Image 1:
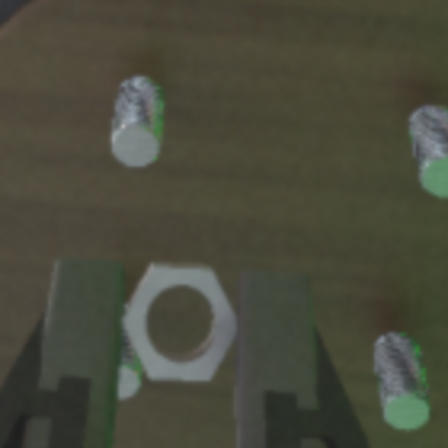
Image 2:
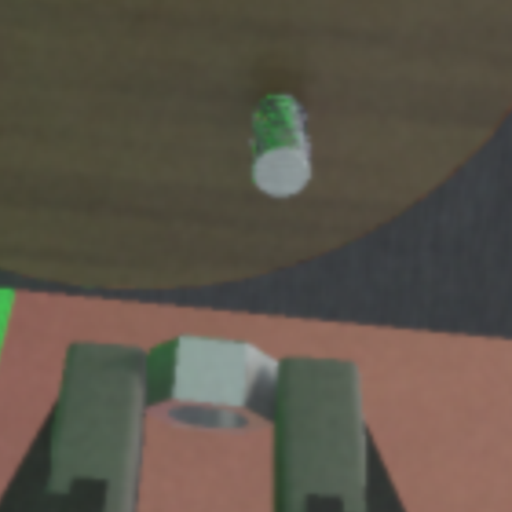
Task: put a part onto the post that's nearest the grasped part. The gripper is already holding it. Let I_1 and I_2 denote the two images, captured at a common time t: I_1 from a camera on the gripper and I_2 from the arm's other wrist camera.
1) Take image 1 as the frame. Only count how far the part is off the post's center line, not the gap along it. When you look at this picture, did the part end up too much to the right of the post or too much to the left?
right
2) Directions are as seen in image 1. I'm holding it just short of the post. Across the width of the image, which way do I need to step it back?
To the left.
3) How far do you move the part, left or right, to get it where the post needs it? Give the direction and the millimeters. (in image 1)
6.0 mm left
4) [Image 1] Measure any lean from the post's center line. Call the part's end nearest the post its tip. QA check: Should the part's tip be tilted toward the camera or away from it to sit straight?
The tip should be tilted 34.9° toward the camera.
